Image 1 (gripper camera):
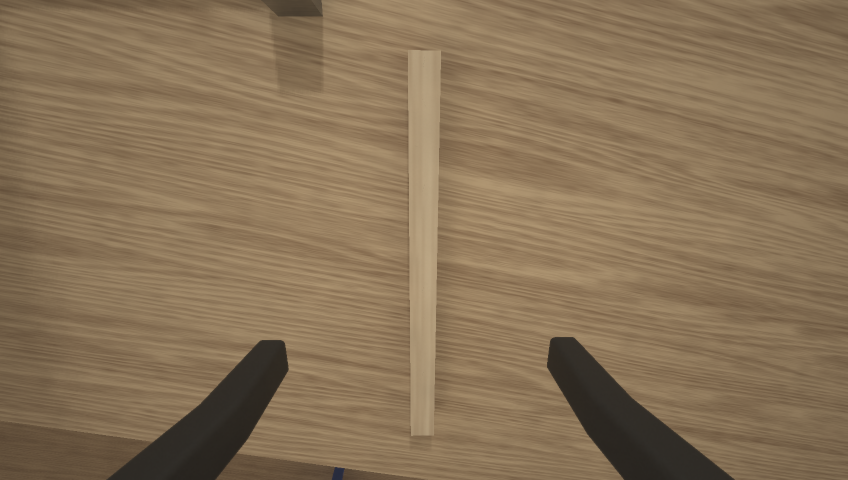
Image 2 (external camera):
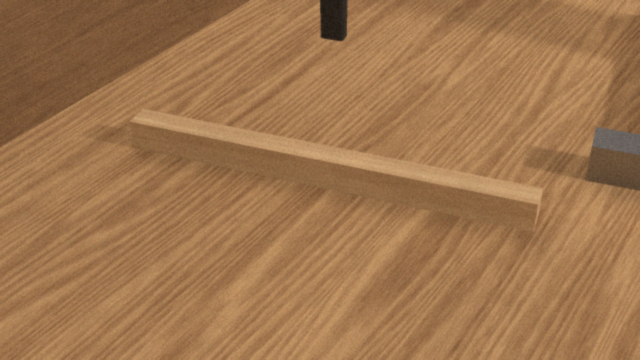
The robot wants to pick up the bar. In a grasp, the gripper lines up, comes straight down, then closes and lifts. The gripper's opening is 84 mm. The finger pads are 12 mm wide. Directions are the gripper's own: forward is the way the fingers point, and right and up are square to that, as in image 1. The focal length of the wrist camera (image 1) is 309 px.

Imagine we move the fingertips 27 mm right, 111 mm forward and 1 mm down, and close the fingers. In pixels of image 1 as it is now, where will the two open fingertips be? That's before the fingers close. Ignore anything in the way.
(396, 250) and (521, 249)

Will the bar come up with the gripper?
Yes

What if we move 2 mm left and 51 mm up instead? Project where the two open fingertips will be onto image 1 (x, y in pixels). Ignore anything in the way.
(256, 197) and (562, 196)

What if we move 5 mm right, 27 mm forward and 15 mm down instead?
(330, 346) and (530, 344)

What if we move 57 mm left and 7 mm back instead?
(81, 375) and (369, 371)

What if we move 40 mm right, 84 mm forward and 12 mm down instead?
(415, 282) and (555, 281)

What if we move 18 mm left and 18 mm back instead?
(189, 402) and (508, 397)

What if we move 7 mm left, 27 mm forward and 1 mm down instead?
(297, 315) and (505, 314)
